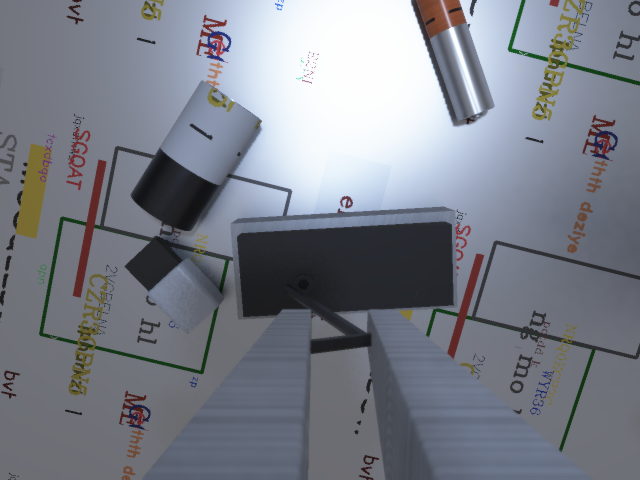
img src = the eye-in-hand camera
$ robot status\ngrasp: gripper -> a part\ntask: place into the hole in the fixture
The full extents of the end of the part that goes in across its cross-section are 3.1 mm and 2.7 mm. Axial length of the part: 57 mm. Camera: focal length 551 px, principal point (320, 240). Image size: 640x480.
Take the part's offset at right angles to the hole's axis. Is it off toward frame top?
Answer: Yes
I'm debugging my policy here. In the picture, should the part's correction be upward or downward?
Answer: Downward
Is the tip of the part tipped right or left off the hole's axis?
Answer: Left
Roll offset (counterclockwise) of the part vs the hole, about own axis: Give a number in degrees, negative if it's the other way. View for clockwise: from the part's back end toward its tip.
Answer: -3.5
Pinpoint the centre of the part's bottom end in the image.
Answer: (287, 288)
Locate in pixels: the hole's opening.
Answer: (303, 284)
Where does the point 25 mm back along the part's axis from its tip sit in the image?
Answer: (315, 307)
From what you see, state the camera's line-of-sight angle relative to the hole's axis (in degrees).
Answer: 12.9
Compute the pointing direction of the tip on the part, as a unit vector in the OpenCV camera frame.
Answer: [-0.36, -0.12, 0.92]
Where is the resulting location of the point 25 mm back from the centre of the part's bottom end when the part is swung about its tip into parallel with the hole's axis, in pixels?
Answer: (281, 309)
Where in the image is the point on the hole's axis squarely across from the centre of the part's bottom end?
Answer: (301, 299)
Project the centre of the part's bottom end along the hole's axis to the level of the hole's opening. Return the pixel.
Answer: (290, 274)
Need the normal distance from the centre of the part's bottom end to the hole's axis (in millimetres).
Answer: 6
